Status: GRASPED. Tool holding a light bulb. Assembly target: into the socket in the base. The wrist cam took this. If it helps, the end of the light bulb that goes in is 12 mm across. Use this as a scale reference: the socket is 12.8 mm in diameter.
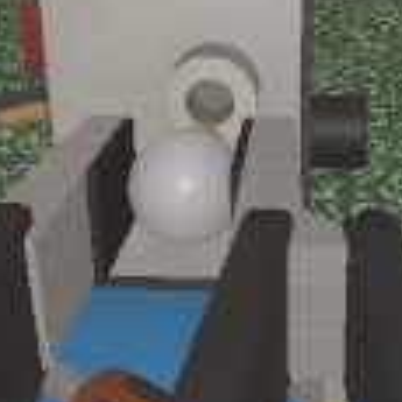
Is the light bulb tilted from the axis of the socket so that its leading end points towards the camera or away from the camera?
away

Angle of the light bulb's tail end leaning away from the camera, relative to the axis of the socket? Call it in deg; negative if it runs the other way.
-5

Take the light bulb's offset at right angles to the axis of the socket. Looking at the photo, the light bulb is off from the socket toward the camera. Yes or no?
No

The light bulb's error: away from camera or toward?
Away from the camera.

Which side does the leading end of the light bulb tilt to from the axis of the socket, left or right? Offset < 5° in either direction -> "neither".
neither

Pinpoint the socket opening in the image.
(209, 102)

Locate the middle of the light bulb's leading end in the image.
(201, 146)

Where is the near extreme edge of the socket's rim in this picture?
(216, 80)

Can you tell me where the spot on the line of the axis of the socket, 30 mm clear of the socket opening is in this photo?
(195, 150)

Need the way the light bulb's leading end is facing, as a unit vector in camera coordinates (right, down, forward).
[-0.01, -0.29, 0.96]

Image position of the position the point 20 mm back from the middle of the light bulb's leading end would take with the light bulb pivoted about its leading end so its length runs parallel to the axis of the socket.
(191, 183)

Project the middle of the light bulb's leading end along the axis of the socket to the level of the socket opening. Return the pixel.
(210, 115)
